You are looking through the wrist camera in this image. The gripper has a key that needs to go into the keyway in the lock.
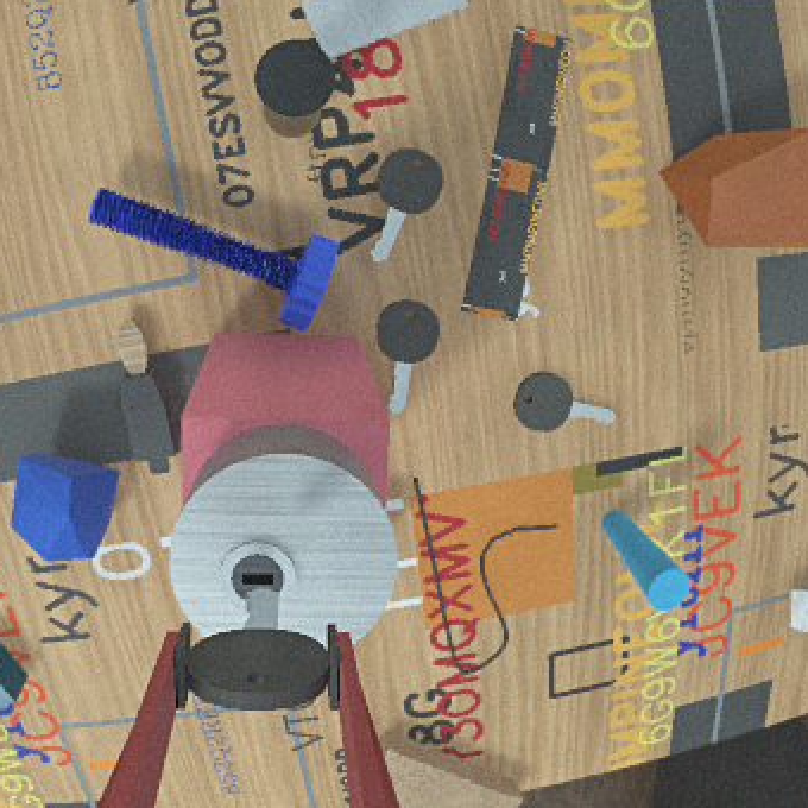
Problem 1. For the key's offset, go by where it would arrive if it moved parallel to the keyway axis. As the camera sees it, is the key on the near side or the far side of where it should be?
the near side

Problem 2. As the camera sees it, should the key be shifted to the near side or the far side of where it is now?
the far side

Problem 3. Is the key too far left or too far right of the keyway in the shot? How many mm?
Right, 1.5 mm

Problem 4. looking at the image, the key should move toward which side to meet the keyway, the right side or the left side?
the left side
